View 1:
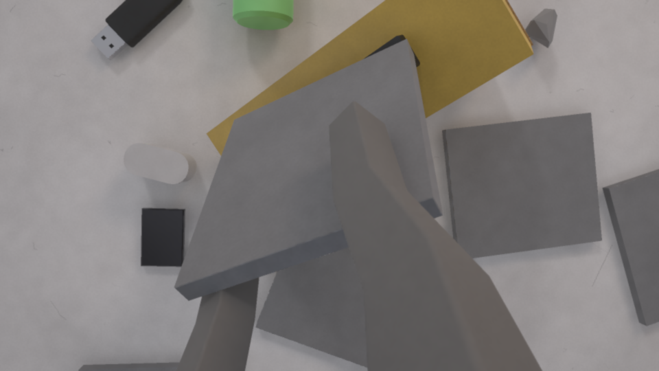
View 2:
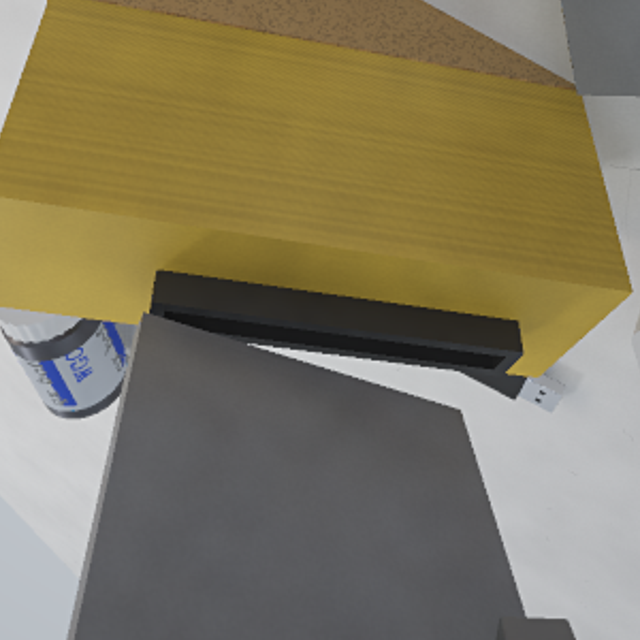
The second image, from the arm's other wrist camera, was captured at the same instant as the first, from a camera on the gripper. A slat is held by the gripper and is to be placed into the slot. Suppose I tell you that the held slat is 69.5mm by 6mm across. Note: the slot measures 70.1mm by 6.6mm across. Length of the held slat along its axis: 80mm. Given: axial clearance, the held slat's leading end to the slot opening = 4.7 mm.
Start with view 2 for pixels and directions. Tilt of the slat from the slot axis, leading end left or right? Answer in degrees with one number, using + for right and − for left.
-5
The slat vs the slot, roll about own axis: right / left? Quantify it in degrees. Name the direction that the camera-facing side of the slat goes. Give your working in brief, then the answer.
Across its leading end, its midline runs from [138, 323] to [454, 419]
Matched to the slot, that would run from [131, 348] to [465, 396]
So it's rolled about 10° right
Answer: Right, 10°
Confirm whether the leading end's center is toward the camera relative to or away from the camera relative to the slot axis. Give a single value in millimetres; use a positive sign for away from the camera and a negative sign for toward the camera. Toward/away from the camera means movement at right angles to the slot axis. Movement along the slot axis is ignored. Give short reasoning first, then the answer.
View 2: leading end at [302, 373], slot at [336, 341]
View 1: leading end at [319, 88], slot at [321, 108]
Let g be the gap along the axis, d the offset away from view 2's camera, and s the offset to the right in view 2
s ≈ -6.7 mm
In view 2 it looks 6.3 mm out along the axis: 0.9 g + 0.43 d + 0.01 s = 6.3
In view 1 it looks -6.8 mm across the axis (down is positive): -0.94 d + 0.35 s = -6.8
Solving: g = 4.8 mm, d = 4.7 mm
Answer: 4.7
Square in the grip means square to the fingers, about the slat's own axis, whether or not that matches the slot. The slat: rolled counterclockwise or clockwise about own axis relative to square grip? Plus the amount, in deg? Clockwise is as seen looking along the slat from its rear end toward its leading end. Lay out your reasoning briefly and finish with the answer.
Across its leading end, its midline runs from [138, 323] to [454, 419]
Square in the fingers, that would run from [129, 374] to [472, 372]
So it's rolled about 21° clockwise
Answer: Clockwise, 21°
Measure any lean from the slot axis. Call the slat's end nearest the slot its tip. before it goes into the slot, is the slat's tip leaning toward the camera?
no
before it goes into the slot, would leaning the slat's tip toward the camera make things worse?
no
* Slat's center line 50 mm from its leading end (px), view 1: [307, 175]
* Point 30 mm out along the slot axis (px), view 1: [288, 125]
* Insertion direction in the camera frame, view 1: [0.33, -0.31, 0.89]
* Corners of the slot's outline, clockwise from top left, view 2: [164, 310], [506, 356], [493, 369], [161, 326]
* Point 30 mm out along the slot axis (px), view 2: [335, 499]
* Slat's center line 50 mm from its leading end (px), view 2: [320, 606]
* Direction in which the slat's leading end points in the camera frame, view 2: [-0.05, -0.40, 0.91]
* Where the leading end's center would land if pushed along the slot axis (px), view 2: [303, 351]
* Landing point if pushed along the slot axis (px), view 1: [323, 86]
